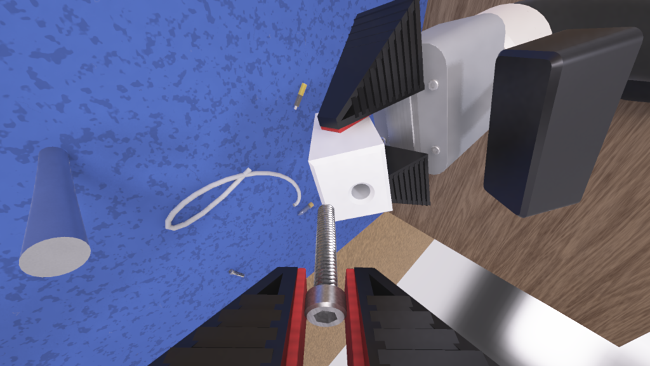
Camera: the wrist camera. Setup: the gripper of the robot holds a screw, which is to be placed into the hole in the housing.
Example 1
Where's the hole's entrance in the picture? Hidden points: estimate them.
(361, 193)
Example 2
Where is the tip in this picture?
(326, 210)
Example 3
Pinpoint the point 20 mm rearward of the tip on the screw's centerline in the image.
(325, 256)
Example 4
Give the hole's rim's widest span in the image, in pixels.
19
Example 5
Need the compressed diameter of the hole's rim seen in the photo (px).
16
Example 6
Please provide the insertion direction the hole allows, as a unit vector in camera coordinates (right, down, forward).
[0.01, -0.52, 0.85]
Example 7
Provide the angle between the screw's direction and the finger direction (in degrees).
0
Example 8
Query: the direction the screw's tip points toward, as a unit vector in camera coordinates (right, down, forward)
[0.01, -0.54, 0.84]
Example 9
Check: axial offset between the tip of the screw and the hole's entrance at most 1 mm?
No
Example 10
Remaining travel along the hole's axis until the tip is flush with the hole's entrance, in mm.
8.2 mm
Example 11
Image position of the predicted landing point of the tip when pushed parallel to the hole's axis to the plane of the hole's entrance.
(326, 196)
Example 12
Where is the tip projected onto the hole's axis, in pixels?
(364, 207)
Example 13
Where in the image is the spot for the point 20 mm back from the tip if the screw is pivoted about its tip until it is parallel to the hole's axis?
(326, 255)
